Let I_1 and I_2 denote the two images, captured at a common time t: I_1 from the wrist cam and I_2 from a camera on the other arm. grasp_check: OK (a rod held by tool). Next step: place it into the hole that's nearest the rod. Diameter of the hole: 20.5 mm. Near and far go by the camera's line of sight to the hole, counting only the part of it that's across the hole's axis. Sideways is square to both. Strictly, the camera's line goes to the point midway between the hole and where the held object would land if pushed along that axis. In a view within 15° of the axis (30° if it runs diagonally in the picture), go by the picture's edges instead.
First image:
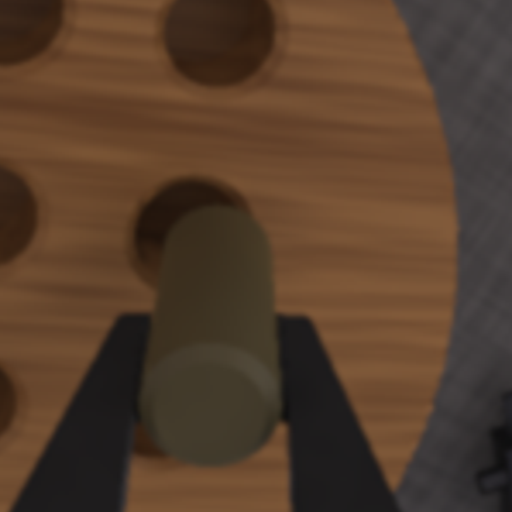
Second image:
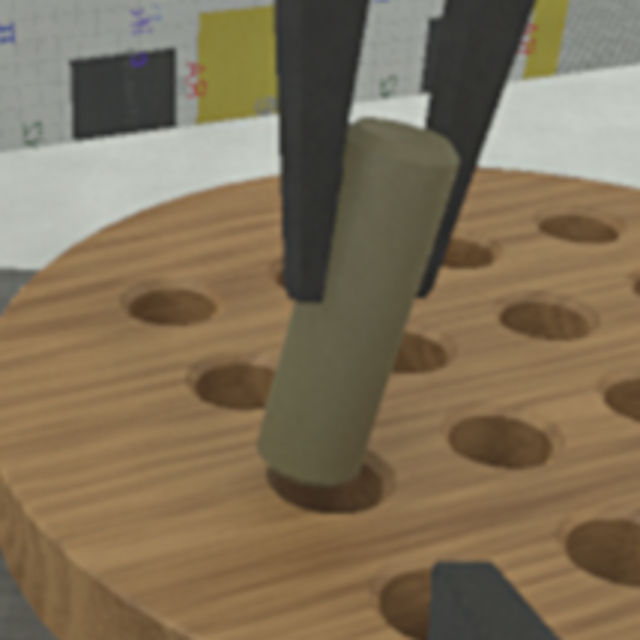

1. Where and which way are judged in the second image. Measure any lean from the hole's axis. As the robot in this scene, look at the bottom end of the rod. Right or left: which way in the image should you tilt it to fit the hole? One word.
right

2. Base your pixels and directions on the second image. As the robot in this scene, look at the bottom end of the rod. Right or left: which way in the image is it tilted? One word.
left

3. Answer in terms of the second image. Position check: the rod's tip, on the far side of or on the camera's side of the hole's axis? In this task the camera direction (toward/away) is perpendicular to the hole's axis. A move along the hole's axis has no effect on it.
camera's side

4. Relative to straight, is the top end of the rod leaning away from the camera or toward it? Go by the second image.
It leans 7.4 degrees away from the camera.

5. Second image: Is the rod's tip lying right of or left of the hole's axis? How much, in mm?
left, 5.0 mm

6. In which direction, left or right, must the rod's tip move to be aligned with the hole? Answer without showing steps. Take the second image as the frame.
right
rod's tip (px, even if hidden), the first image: (217, 252)
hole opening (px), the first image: (190, 237)
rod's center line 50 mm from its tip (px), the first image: (211, 375)
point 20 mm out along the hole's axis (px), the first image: (212, 279)
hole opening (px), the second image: (331, 476)
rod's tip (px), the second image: (305, 465)
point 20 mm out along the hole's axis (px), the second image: (340, 383)
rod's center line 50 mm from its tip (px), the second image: (382, 205)
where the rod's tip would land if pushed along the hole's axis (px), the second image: (304, 477)
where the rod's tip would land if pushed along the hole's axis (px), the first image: (214, 247)

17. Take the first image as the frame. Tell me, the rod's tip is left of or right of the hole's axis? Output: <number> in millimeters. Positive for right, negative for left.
3.1

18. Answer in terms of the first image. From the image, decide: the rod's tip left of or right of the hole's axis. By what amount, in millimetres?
right, 3.1 mm
